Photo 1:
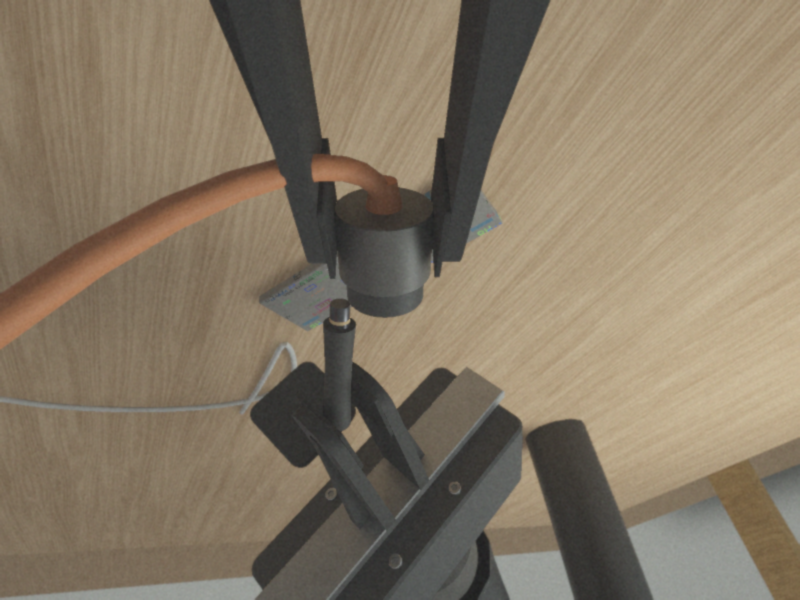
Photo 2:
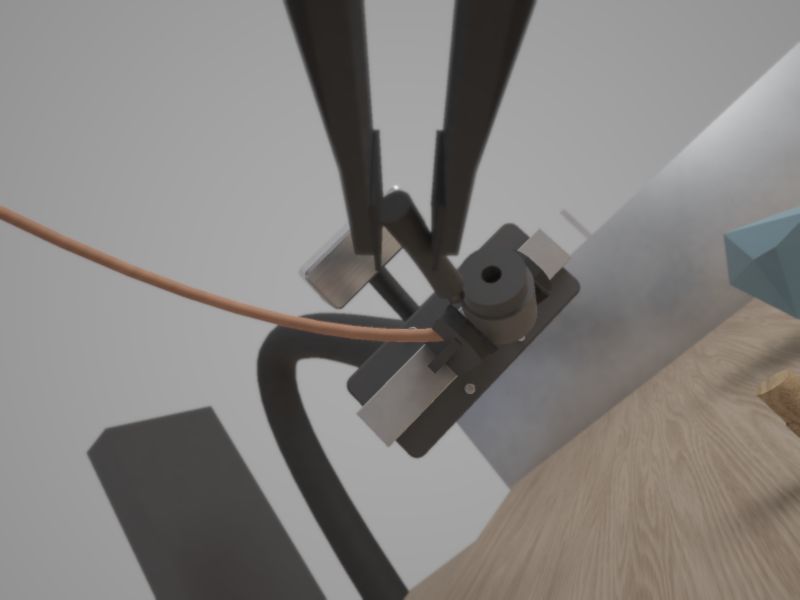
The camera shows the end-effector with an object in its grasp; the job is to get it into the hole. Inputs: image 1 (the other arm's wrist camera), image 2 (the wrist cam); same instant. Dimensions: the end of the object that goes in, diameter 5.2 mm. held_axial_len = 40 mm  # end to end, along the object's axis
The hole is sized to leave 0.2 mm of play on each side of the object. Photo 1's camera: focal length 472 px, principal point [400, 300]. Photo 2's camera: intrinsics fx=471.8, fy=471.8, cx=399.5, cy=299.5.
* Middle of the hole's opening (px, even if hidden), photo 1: [385, 293]
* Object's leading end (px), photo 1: [340, 303]
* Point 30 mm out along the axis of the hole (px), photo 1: [386, 377]
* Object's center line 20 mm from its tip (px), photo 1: [338, 366]
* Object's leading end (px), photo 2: [456, 295]
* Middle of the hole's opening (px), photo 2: [491, 274]
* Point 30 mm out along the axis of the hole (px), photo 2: [473, 206]
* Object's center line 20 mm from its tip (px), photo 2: [429, 257]
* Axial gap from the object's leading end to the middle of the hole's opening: 1 mm
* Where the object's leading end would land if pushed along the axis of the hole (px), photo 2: [457, 297]
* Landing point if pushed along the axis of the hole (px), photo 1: [340, 300]
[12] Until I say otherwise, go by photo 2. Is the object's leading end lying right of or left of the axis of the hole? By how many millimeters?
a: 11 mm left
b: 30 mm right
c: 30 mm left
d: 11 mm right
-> a
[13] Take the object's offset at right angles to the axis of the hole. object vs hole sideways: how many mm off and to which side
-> 11 mm, left
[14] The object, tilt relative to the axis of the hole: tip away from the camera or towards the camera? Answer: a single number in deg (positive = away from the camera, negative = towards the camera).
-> -3
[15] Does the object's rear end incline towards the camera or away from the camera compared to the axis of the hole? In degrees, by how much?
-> 3° away
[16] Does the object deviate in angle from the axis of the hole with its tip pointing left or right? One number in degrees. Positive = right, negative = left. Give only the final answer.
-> 8
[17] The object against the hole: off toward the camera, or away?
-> toward the camera
